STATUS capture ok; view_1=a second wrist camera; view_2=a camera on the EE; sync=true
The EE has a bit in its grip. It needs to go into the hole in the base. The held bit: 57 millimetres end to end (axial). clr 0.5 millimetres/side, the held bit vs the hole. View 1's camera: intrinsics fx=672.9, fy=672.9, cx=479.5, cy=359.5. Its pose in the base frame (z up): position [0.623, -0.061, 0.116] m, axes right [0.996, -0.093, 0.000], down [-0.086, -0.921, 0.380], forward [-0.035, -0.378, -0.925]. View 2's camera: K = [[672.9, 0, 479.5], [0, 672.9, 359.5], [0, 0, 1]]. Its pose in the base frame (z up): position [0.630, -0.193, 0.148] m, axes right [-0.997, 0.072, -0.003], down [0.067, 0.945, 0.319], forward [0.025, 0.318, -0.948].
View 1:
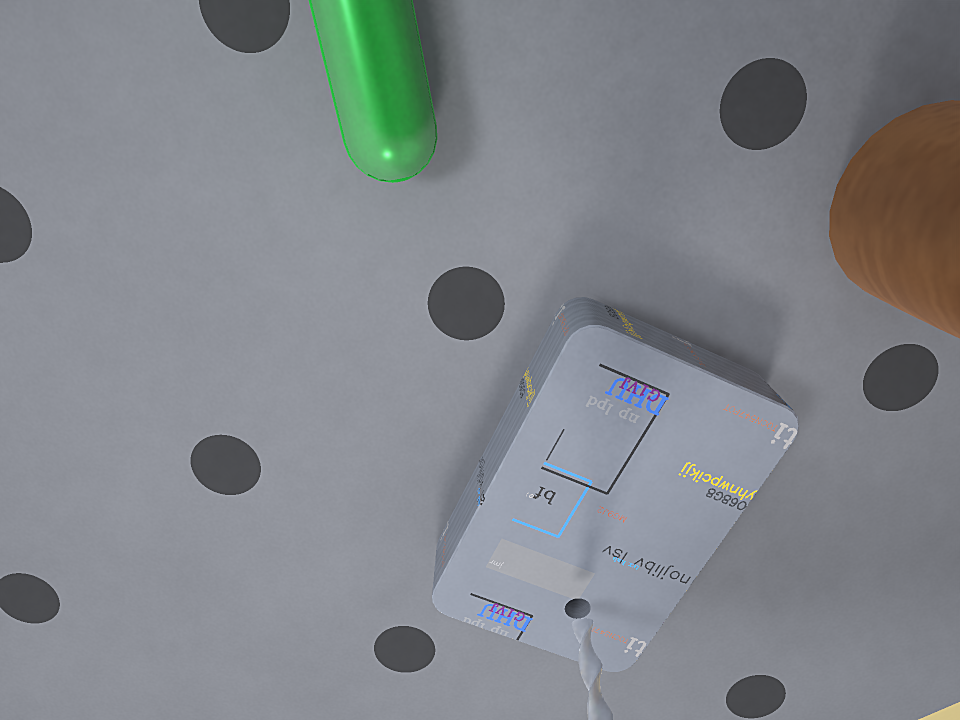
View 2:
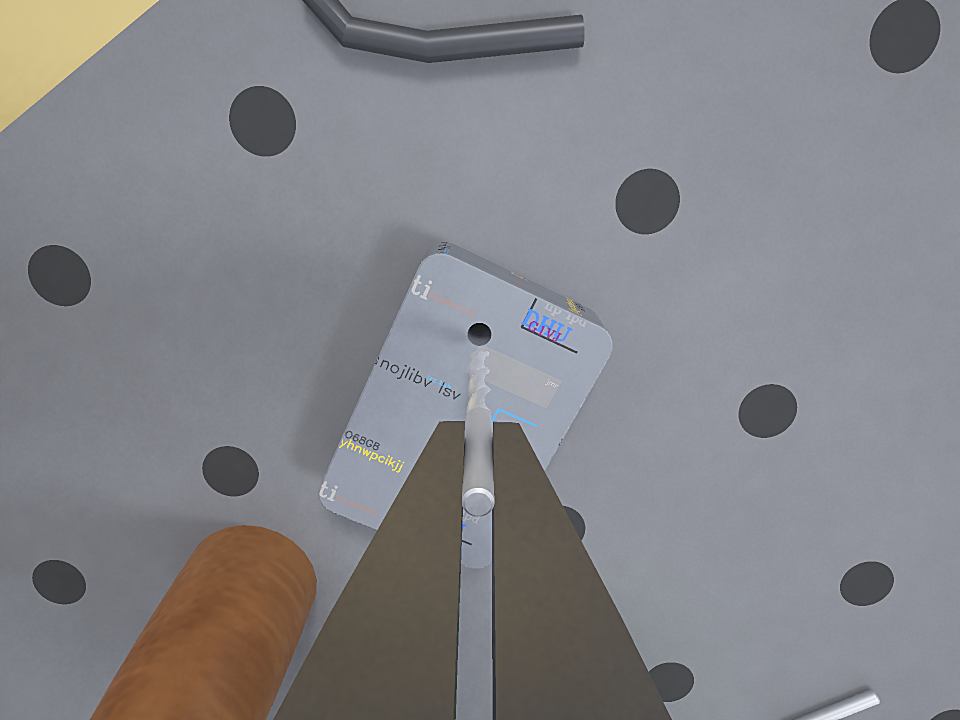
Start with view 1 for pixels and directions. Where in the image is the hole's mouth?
[577, 608]
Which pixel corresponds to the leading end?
[582, 622]
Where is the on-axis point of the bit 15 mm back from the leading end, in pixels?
[595, 691]
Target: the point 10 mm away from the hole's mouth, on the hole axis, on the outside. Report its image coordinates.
[585, 649]
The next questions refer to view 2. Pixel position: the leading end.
[479, 354]
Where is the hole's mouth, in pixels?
[479, 334]
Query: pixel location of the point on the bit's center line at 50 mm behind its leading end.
[478, 477]
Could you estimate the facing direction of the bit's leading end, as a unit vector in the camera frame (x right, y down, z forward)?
[0.00, -0.32, 0.95]
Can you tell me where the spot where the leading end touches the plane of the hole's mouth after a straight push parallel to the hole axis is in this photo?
[479, 345]
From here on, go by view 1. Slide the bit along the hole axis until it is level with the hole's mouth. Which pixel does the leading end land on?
[577, 598]
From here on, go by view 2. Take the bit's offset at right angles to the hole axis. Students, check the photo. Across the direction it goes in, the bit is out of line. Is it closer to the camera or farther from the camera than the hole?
Farther
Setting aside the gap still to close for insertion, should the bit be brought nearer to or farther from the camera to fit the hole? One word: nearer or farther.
nearer
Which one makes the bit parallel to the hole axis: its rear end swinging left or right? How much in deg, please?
0°
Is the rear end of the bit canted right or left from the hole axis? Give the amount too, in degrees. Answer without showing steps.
0°
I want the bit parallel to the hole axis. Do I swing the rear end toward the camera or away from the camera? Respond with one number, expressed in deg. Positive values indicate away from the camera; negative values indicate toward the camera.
0
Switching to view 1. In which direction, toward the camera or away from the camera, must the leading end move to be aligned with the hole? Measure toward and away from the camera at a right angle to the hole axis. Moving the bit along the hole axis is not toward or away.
Away
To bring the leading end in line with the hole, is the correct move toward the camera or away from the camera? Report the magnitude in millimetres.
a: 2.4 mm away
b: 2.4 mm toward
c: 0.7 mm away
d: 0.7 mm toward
a
